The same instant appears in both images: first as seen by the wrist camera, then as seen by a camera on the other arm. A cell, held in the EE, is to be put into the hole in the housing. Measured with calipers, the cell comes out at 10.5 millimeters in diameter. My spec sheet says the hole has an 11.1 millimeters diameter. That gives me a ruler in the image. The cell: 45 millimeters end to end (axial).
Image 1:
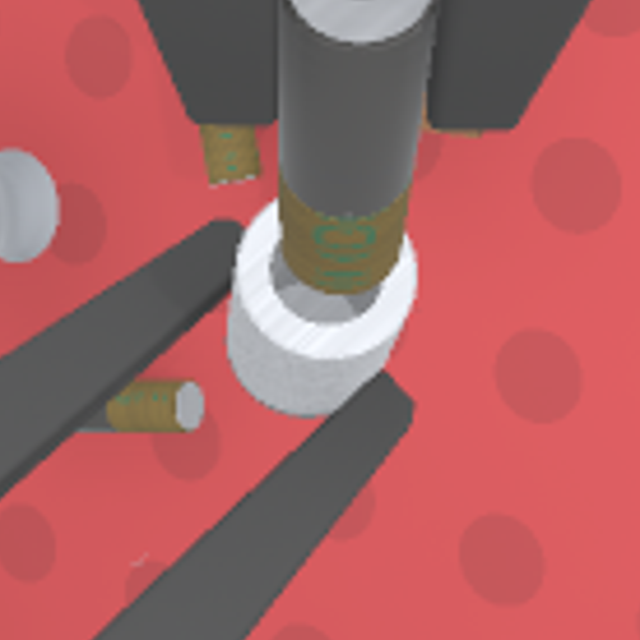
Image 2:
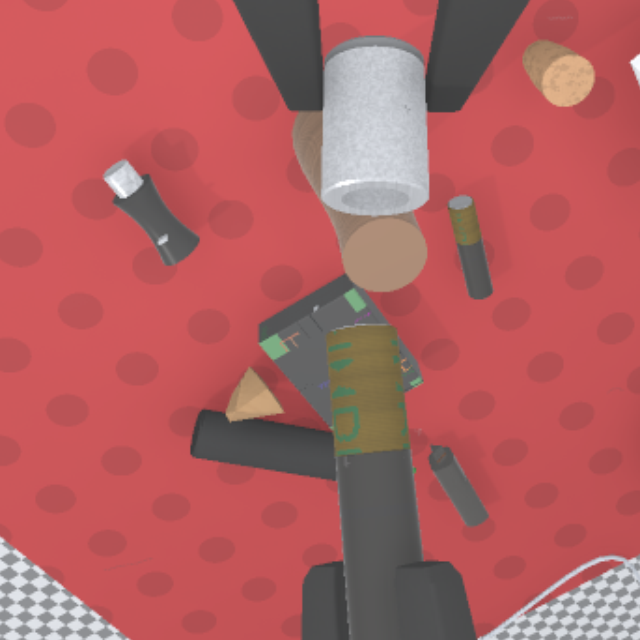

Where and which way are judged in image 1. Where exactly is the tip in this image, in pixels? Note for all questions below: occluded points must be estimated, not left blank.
[341, 239]
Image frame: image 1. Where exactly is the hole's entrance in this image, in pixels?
[327, 269]
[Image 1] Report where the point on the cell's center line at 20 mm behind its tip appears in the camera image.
[348, 138]
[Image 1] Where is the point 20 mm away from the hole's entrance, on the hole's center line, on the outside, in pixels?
[347, 200]
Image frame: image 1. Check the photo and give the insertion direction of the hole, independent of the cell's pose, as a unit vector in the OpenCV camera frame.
[-0.09, 0.38, 0.92]
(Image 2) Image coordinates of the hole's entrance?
[375, 199]
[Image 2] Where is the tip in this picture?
[361, 330]
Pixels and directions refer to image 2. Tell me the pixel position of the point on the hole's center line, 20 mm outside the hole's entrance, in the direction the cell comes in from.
[376, 324]
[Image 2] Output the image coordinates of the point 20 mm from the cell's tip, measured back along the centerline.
[375, 479]
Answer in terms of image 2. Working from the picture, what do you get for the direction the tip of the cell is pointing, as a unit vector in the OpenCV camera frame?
[-0.09, -0.91, 0.40]
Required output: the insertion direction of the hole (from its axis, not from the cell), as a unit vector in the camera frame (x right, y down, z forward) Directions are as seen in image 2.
[0.00, -0.91, 0.41]
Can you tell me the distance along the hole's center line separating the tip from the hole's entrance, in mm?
21.3
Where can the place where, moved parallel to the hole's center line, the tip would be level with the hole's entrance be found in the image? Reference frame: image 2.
[360, 192]
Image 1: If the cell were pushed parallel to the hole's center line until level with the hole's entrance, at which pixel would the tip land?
[319, 309]
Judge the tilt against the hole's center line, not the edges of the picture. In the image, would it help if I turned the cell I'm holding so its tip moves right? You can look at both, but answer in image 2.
Yes
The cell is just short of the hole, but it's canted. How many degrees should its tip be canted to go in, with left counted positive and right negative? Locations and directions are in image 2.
-6°
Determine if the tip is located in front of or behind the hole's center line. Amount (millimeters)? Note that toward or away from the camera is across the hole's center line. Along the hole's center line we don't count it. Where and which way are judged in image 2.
3.4 mm in front
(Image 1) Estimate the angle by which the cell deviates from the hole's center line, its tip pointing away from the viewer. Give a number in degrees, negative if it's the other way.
-3
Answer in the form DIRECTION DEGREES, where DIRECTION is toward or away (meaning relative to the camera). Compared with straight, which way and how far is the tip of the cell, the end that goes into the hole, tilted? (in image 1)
toward 3
